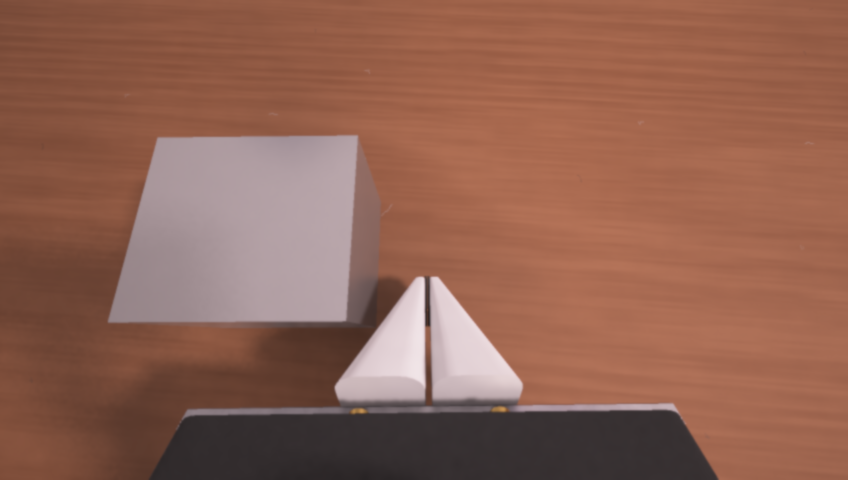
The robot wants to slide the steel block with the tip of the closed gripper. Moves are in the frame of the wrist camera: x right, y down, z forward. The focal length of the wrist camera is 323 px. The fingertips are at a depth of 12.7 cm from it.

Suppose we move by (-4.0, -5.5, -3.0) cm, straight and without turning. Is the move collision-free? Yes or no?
No

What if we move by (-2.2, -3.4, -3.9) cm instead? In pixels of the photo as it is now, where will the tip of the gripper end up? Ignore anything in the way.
(349, 180)

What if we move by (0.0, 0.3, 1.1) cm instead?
(426, 288)
